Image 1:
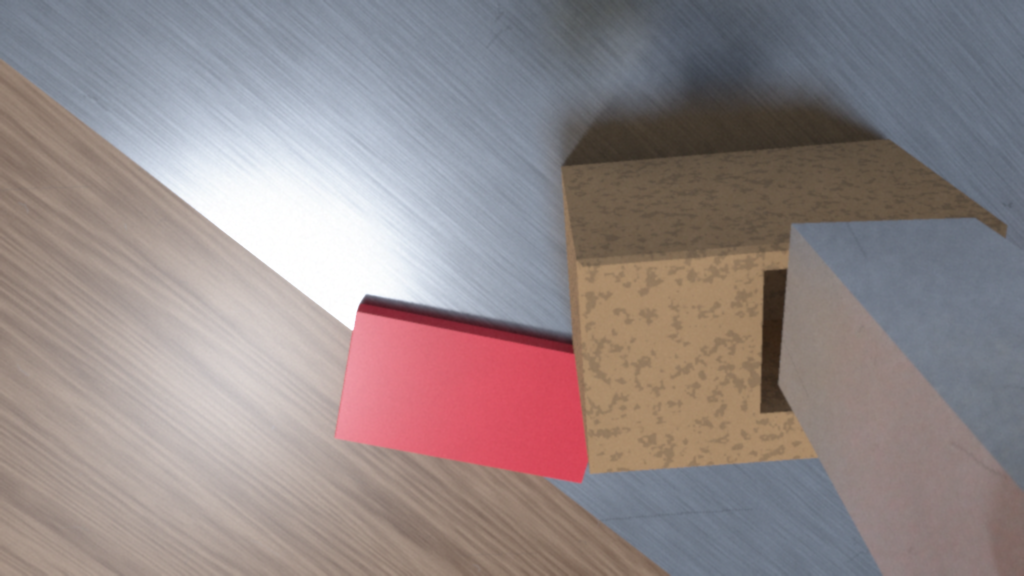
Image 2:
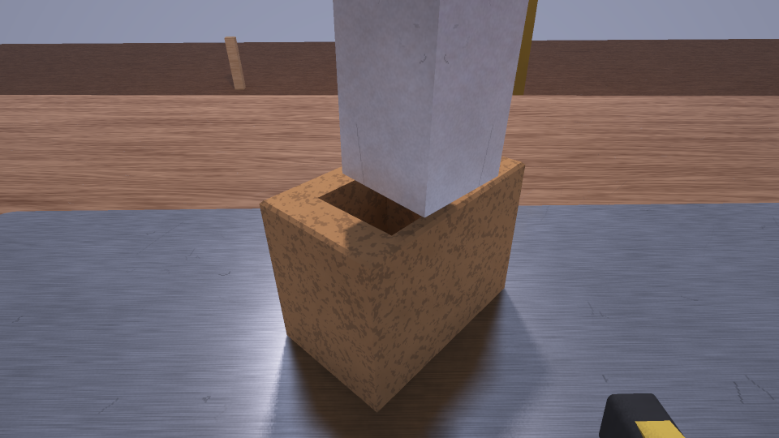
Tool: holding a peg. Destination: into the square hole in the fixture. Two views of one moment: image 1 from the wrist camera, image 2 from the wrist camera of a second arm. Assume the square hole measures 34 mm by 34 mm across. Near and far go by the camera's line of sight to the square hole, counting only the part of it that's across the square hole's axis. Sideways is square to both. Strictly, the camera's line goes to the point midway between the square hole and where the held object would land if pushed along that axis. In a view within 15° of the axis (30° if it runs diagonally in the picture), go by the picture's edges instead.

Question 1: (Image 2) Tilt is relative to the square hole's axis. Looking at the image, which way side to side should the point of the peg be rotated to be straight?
Right
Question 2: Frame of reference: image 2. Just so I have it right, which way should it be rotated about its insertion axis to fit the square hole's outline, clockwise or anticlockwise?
Anticlockwise
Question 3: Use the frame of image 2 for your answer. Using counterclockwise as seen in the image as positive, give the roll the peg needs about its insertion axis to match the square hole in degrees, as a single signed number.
2.9
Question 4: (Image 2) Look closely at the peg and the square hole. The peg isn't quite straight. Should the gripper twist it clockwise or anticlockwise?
anticlockwise
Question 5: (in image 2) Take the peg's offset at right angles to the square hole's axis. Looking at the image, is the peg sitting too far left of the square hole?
No
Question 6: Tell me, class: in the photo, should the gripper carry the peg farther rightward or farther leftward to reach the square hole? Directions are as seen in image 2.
It should carry it farther leftward.
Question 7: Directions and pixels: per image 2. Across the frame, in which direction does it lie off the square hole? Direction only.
right
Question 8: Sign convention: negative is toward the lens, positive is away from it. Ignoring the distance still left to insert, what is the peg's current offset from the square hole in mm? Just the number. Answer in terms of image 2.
-9.6
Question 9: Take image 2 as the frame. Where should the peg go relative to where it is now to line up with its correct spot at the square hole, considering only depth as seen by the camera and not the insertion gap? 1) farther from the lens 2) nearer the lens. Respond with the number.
1
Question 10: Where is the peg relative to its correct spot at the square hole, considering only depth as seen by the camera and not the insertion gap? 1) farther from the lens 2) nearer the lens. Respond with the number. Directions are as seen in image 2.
2
